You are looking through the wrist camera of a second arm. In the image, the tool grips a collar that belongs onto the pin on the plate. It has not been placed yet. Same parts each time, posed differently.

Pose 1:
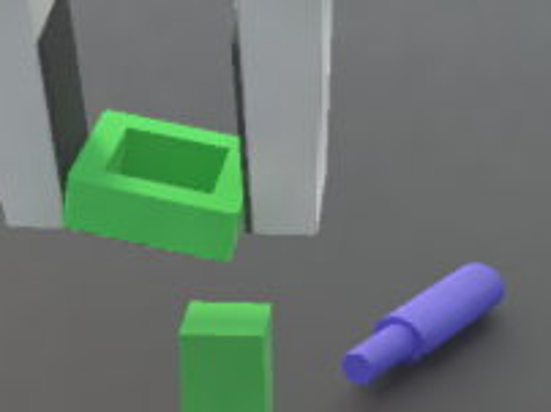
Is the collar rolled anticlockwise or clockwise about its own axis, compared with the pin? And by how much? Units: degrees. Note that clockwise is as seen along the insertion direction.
2° clockwise
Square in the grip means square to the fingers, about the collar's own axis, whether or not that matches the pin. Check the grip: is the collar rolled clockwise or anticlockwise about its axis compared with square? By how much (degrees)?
1° clockwise
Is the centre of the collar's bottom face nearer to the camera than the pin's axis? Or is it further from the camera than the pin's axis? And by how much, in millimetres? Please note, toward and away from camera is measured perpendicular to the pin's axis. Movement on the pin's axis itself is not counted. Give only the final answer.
2.7 mm nearer
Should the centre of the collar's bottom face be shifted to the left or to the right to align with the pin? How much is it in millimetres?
6.7 mm right
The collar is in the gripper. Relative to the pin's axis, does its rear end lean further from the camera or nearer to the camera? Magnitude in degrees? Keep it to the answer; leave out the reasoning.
9° nearer
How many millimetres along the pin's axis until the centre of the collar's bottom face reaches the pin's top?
14.1 mm

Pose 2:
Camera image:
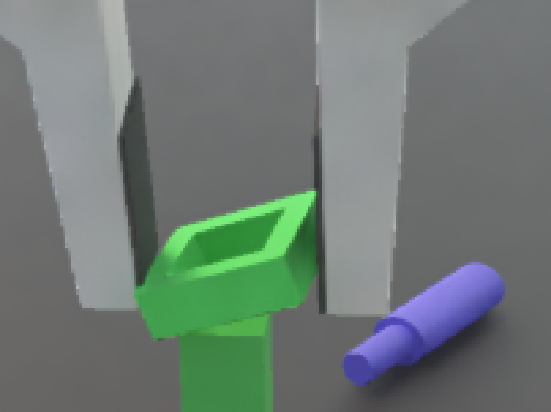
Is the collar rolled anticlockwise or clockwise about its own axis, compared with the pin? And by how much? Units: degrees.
9° clockwise
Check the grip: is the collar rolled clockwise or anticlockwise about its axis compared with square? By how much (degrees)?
8° clockwise
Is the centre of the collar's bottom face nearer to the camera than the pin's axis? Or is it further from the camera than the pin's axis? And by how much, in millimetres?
0.3 mm nearer
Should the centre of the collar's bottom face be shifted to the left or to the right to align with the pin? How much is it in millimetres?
2.3 mm left
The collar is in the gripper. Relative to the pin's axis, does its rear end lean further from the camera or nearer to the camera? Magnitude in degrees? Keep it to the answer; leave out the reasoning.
1° further
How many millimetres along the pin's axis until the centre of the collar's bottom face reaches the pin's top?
3.7 mm

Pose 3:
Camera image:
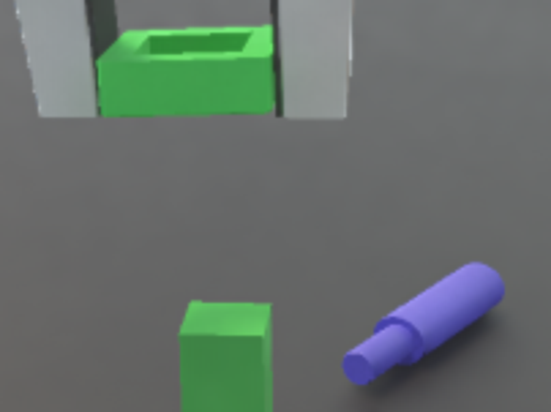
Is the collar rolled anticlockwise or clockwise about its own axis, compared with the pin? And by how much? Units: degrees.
0°
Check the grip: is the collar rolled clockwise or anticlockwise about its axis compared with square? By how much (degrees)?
0°
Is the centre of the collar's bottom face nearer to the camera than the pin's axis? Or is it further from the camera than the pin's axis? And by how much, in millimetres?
2.1 mm further
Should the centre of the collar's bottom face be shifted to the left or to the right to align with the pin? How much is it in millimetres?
2.6 mm right
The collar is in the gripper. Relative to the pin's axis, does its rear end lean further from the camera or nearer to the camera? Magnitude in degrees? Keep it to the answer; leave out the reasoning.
3° further
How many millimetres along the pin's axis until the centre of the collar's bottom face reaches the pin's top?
24.8 mm
